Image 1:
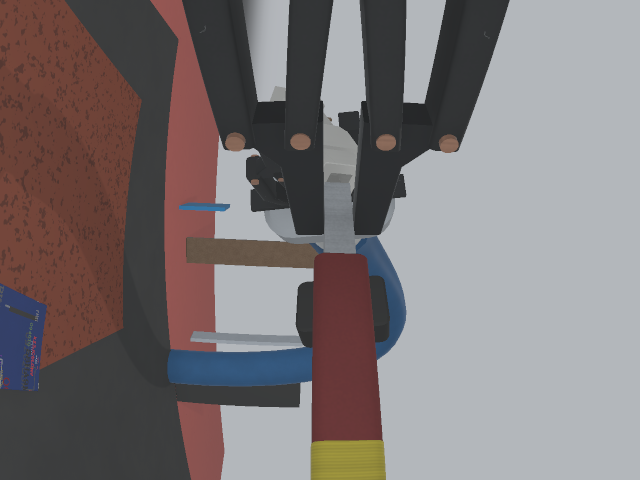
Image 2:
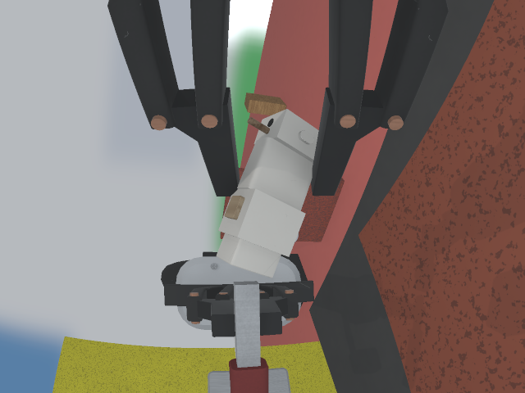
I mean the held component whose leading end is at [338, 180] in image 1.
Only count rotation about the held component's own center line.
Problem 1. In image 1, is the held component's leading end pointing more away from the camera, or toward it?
toward
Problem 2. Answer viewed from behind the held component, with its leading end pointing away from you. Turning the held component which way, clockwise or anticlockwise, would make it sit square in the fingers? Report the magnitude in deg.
clockwise, 32°
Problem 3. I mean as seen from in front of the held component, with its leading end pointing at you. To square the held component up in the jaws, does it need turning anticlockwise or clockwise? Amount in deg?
anticlockwise, 32°
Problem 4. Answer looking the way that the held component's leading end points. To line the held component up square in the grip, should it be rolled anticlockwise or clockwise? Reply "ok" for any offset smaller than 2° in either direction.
clockwise
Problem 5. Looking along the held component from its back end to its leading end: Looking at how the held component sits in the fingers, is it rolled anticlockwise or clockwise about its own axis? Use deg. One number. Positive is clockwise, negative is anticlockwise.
-32
